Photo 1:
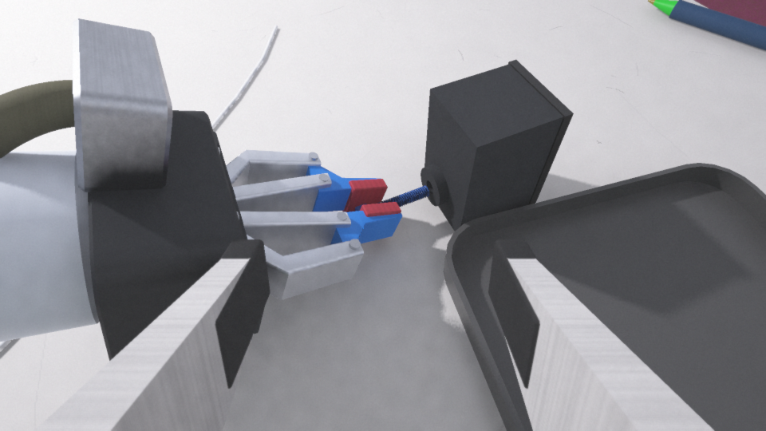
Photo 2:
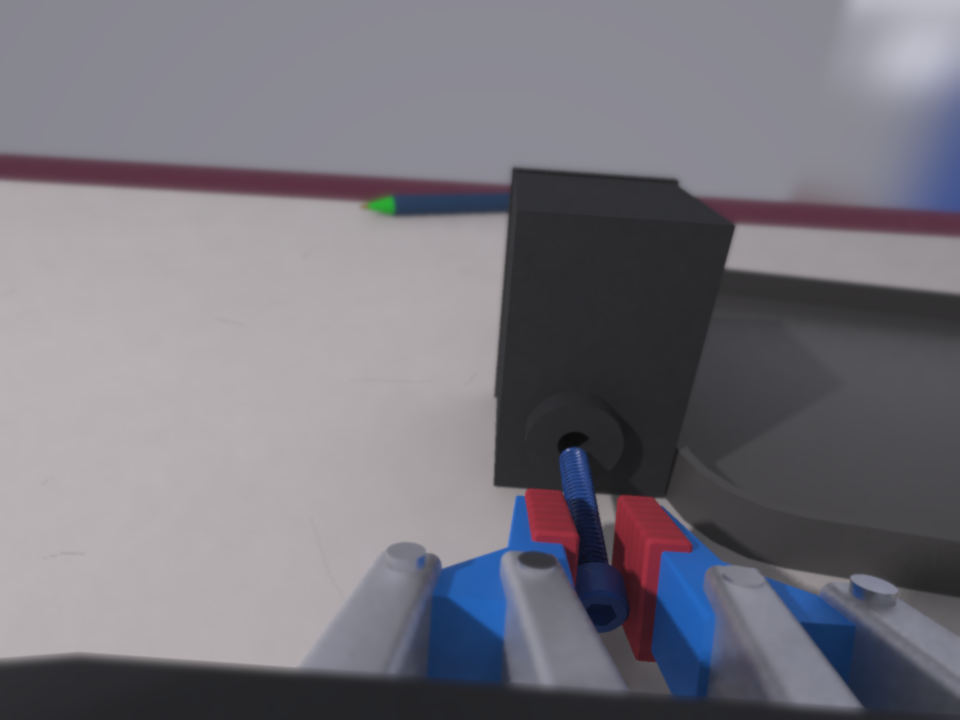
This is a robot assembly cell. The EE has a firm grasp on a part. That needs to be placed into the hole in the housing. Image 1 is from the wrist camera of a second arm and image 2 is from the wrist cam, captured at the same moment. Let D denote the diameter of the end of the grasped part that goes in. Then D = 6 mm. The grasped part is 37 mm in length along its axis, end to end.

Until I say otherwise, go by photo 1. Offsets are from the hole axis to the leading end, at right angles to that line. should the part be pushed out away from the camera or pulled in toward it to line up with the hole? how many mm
pulled in toward the camera, 1.8 mm

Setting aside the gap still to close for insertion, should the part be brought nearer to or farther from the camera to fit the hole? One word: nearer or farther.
nearer
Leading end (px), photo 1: (427, 190)
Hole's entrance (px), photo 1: (429, 187)
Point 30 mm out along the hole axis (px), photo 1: (373, 207)
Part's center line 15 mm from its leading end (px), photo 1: (399, 200)
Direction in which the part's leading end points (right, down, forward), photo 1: [0.92, -0.34, 0.21]
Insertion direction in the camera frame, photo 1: [0.92, -0.34, 0.21]
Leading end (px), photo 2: (573, 458)
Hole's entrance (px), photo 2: (574, 445)
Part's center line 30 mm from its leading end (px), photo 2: (592, 576)
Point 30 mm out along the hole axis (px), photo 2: (594, 559)
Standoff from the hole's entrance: 1.4 mm
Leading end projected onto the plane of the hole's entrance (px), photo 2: (572, 454)
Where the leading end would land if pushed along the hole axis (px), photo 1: (429, 189)
